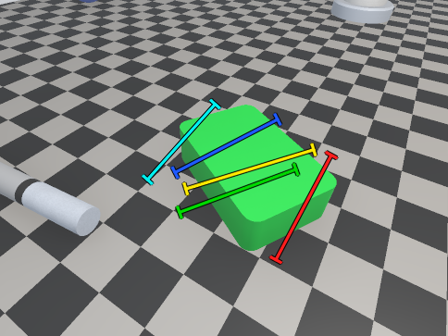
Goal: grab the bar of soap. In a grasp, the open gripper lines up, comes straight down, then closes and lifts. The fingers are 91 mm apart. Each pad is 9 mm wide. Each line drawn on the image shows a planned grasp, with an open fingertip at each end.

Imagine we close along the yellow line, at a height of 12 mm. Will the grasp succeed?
Yes.
